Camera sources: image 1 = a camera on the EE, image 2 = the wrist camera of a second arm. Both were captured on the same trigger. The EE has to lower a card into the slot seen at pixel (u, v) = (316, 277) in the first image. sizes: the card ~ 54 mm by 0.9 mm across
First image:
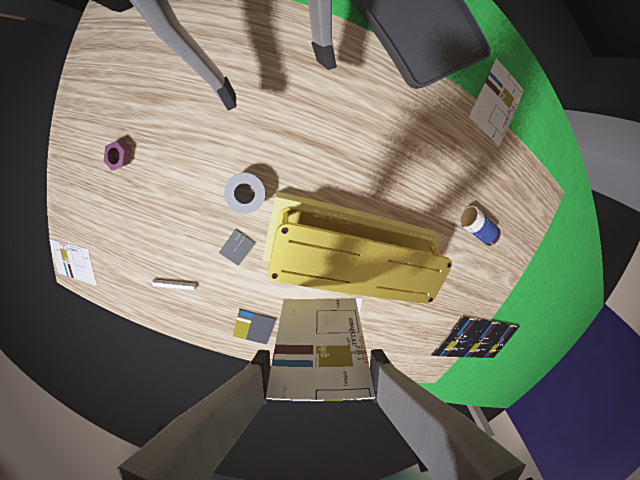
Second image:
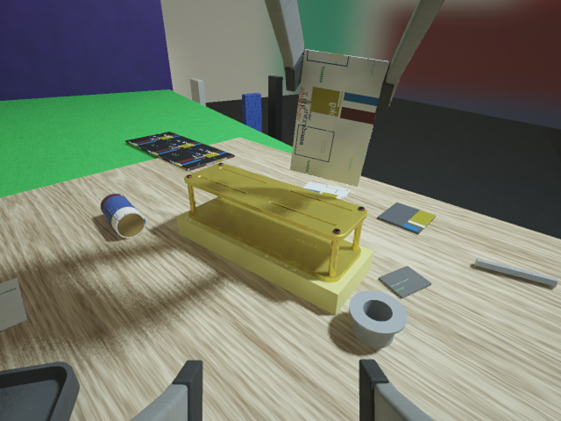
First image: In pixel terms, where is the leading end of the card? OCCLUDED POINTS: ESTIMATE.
(319, 299)
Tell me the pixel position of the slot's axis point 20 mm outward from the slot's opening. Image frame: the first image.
(319, 292)
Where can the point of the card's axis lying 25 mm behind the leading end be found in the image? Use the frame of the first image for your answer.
(319, 321)
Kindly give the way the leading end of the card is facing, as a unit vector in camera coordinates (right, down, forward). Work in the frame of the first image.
[0.00, -0.40, 0.92]
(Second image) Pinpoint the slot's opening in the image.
(319, 199)
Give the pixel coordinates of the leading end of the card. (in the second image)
(322, 178)
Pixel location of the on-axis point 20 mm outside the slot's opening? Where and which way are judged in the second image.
(321, 175)
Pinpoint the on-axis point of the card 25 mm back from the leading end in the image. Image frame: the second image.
(328, 147)
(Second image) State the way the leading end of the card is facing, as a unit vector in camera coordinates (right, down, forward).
[-0.10, 0.84, 0.53]
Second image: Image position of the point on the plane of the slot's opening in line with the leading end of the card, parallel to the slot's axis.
(321, 193)
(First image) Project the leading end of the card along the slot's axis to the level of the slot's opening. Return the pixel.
(318, 288)
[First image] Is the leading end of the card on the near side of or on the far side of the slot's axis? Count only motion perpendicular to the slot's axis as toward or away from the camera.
Far side
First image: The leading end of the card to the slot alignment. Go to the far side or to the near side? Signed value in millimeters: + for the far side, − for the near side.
-11
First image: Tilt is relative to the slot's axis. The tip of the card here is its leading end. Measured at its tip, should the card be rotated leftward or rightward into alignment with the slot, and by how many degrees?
Leftward, 5°
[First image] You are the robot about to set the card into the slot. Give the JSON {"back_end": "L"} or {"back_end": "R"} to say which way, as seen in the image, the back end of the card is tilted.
{"back_end": "L"}
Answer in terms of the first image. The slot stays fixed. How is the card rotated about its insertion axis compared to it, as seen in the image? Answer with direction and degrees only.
counterclockwise 15 degrees
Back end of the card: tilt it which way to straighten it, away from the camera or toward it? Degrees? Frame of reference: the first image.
Away from the camera, 2°
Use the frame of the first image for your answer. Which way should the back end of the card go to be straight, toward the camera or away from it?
Away from the camera, by 2°.
